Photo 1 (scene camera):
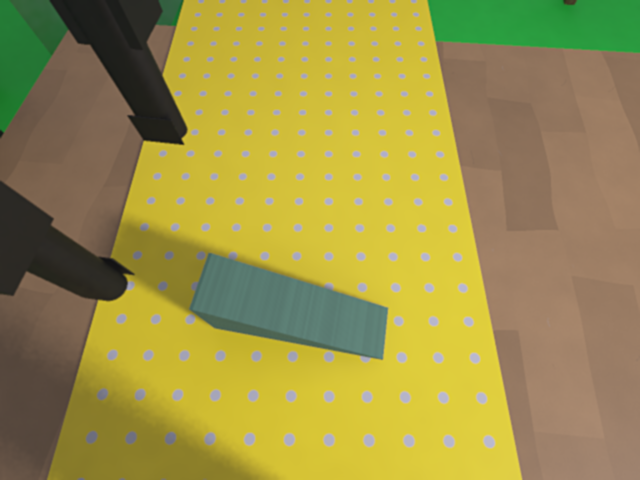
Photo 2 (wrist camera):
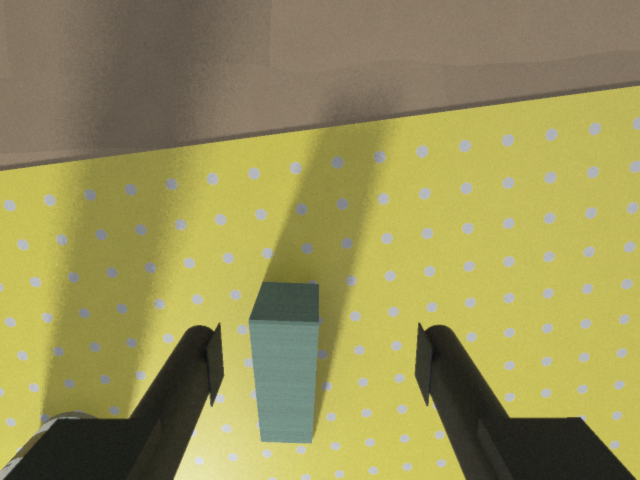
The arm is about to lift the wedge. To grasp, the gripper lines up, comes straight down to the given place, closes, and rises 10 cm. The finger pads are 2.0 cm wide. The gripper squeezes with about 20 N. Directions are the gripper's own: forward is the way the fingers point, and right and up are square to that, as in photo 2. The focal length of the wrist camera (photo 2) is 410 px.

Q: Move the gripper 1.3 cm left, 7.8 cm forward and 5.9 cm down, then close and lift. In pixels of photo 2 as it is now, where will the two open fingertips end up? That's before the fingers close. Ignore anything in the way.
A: (237, 370) and (353, 370)

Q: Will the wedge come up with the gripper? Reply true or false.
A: true

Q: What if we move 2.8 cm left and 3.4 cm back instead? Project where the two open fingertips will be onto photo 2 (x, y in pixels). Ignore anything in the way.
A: (83, 419) and (337, 418)
